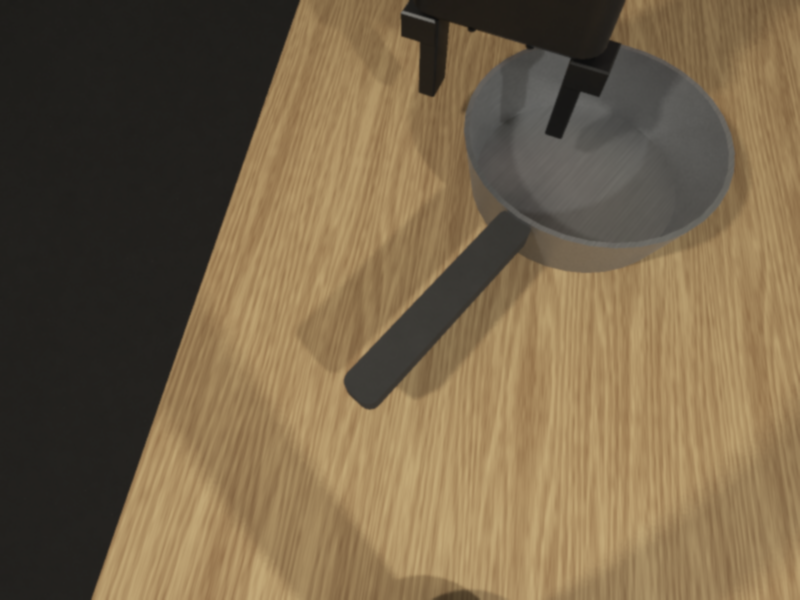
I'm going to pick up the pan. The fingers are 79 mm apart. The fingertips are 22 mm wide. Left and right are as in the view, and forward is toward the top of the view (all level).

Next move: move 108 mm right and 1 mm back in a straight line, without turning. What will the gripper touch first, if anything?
The pan
